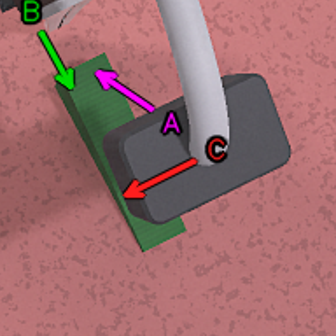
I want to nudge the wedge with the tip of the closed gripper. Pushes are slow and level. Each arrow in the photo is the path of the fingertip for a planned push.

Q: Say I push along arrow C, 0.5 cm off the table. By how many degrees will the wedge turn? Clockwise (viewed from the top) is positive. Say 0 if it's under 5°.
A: 27
